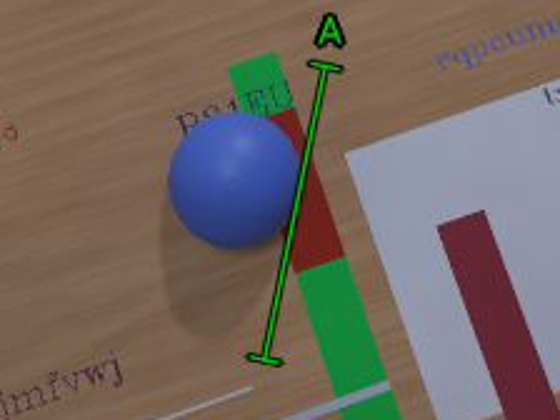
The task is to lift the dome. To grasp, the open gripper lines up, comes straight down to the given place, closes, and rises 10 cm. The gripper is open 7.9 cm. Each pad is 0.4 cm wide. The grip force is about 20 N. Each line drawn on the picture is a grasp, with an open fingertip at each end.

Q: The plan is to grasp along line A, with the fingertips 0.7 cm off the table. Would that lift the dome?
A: No.
